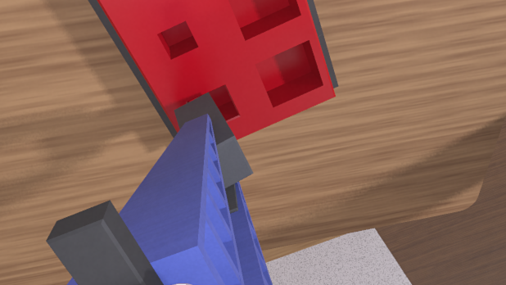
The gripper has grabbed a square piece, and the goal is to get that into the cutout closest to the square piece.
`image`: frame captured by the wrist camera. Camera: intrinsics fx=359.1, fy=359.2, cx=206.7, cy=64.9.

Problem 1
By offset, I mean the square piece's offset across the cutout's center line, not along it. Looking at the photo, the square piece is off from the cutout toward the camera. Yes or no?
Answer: Yes

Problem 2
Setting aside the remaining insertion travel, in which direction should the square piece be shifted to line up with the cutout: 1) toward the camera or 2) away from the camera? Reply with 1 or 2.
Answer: 2

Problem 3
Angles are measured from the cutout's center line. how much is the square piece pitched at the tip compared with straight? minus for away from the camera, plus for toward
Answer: -9°

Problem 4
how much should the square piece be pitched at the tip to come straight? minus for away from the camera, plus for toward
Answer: +9°

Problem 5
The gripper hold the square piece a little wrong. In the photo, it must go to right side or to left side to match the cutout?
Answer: Right side

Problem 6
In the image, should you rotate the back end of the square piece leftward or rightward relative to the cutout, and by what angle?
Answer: Leftward, 6°
